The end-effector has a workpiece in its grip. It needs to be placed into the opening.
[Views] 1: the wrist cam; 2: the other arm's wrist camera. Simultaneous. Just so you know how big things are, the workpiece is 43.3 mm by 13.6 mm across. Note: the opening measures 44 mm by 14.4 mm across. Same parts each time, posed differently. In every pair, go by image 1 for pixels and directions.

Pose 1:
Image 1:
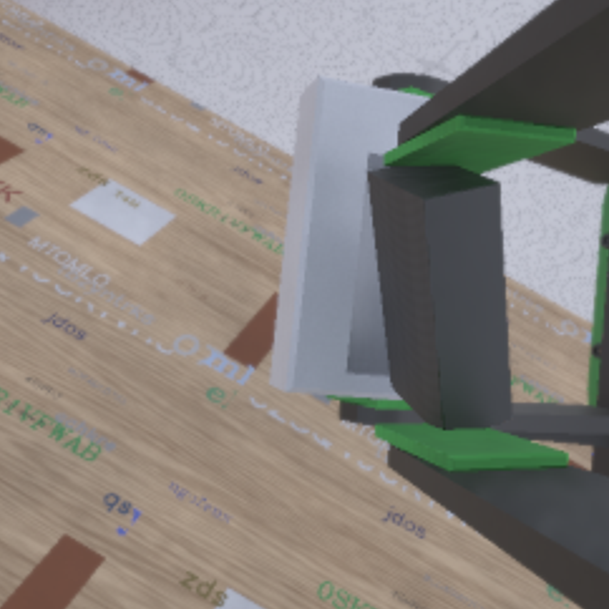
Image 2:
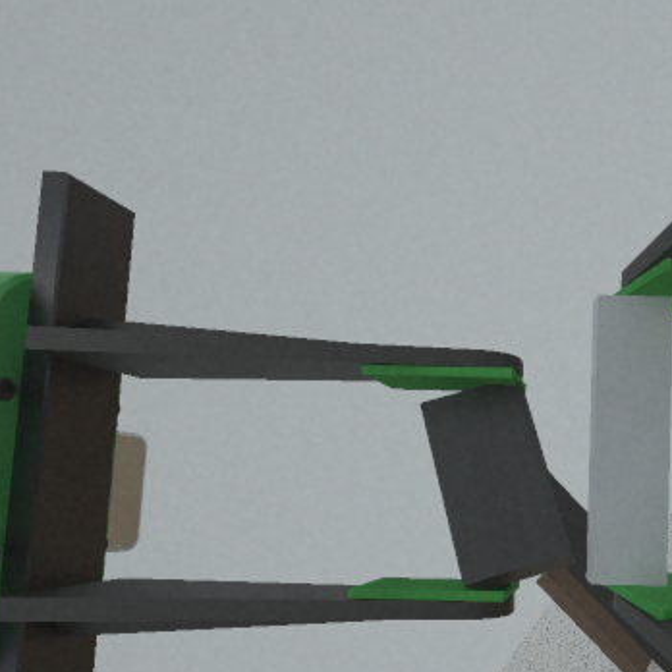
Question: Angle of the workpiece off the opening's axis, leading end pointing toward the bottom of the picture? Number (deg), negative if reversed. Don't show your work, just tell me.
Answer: -19

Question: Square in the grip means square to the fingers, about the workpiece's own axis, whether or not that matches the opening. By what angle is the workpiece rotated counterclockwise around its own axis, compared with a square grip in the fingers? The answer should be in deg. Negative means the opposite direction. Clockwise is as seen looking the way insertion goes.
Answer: +17

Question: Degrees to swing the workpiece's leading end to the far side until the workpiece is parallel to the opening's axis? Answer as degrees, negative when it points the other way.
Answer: +3

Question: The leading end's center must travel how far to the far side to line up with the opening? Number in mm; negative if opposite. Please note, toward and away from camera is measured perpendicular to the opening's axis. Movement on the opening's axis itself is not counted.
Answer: 0
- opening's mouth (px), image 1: [391, 266]
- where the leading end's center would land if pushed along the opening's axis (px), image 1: [394, 277]

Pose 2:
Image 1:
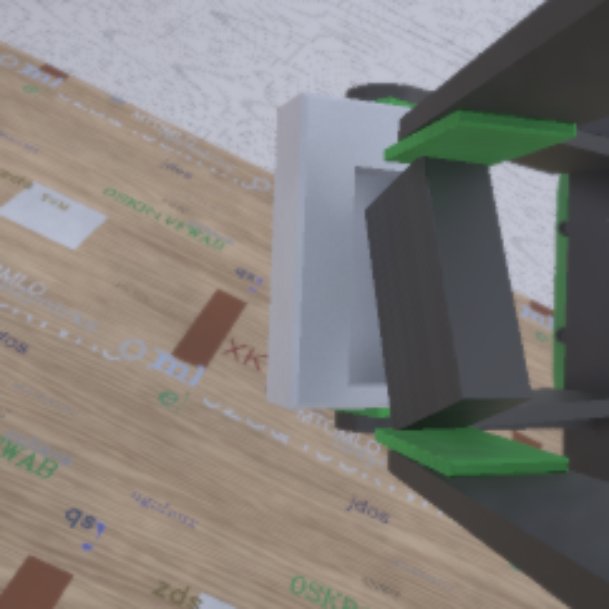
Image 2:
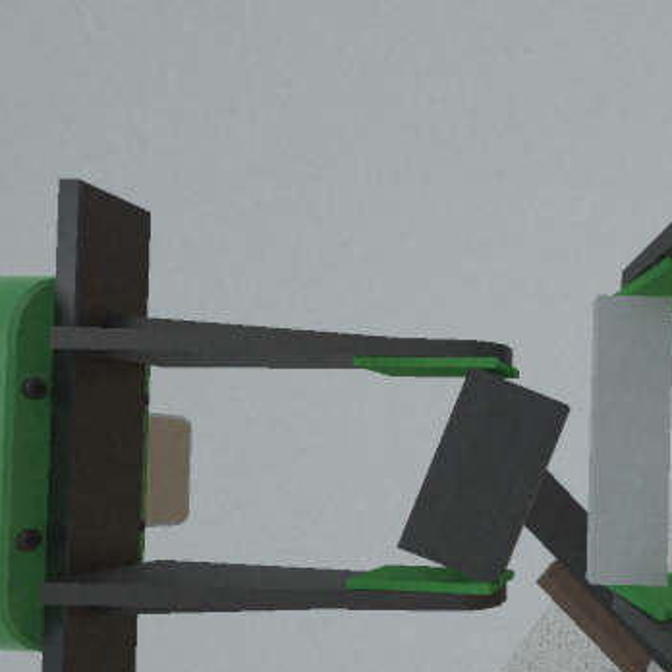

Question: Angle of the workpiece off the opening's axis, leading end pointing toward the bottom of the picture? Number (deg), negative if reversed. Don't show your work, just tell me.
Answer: +20

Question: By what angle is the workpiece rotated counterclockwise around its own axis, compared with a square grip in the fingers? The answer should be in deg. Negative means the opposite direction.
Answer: -1

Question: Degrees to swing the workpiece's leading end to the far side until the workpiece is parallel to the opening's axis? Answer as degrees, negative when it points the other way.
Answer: +4

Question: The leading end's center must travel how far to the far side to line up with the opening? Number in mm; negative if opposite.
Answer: +1
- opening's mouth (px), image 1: [384, 277]
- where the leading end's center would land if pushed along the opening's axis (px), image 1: [381, 316]
